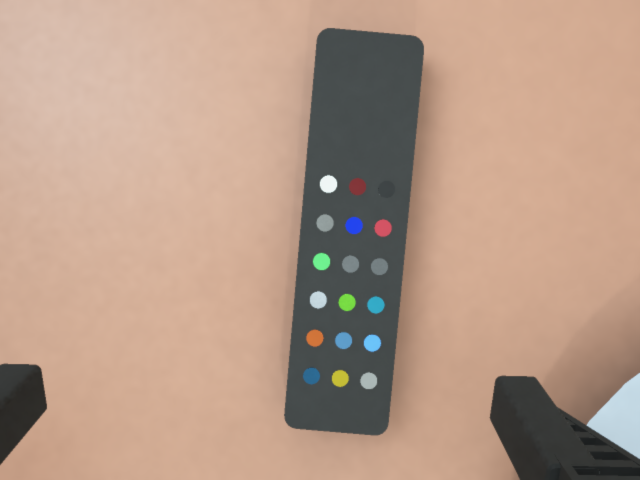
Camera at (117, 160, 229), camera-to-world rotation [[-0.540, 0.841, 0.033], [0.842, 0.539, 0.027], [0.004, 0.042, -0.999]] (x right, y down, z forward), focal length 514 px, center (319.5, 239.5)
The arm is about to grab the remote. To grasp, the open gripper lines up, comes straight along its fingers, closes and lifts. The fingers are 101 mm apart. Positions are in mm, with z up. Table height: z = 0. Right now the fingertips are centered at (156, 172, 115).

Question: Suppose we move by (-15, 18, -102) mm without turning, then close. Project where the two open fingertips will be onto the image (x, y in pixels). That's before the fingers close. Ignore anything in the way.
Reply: (226, 301) and (463, 307)

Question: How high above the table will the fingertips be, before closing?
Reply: 12 mm

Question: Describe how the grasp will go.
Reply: It's held firmly, and lifts cleanly.
